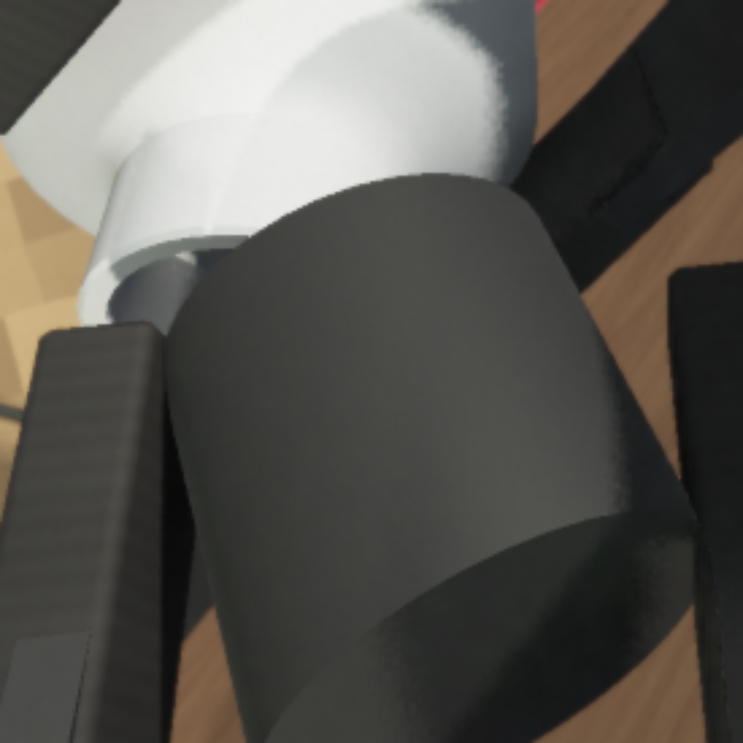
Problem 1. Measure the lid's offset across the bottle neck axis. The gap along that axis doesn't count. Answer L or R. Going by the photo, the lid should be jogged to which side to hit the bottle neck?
L
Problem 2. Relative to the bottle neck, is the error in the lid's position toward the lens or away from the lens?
Toward the lens
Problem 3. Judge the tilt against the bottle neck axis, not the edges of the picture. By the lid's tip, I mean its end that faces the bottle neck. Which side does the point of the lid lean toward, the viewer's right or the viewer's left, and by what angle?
The viewer's left, 21°
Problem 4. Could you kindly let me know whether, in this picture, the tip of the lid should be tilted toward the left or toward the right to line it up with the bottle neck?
The tip should be tilted toward the right.
